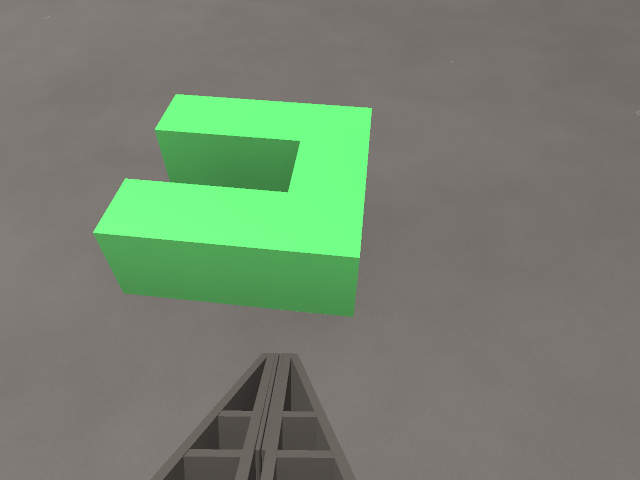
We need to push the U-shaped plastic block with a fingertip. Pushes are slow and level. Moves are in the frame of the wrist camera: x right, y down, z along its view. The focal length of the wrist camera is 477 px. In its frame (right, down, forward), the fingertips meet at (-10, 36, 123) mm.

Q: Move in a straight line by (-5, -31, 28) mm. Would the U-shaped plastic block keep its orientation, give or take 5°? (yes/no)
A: yes
